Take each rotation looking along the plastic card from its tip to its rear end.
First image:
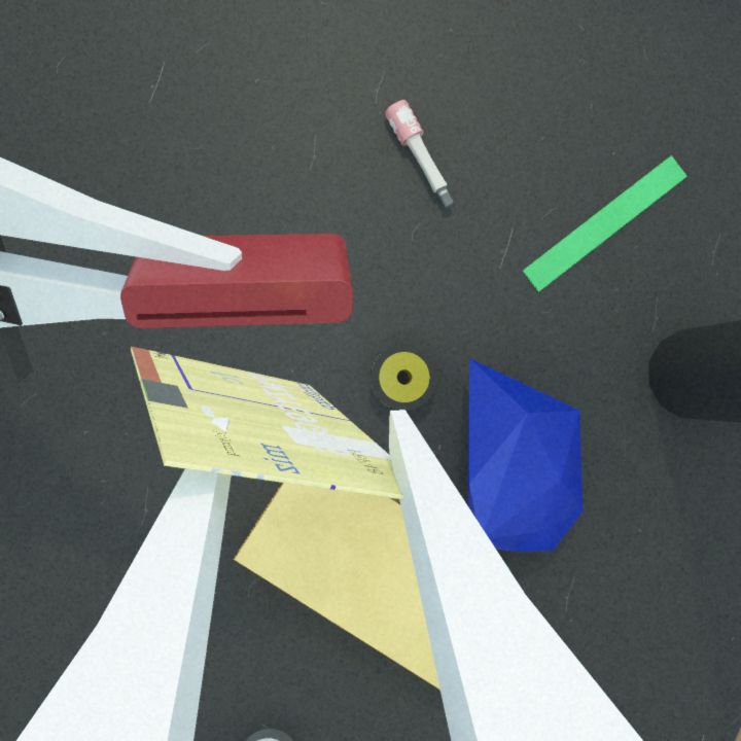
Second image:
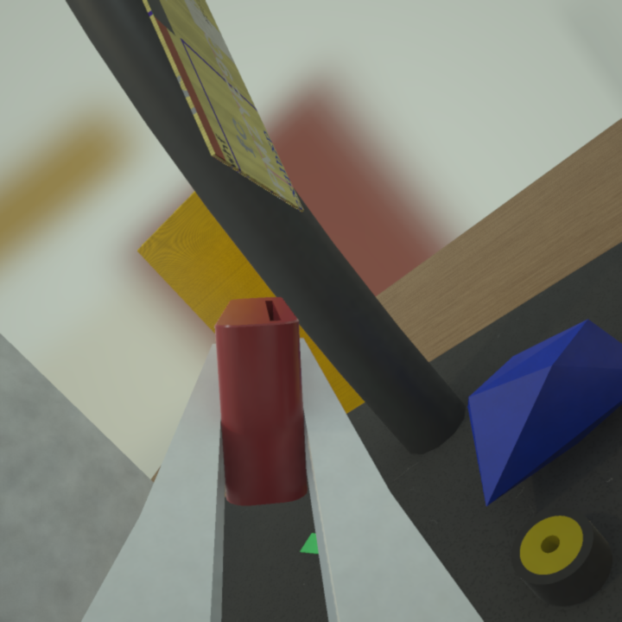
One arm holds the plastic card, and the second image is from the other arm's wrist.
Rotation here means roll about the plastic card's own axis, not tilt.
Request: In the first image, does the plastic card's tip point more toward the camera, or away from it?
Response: away

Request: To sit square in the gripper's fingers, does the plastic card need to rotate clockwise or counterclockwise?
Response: clockwise
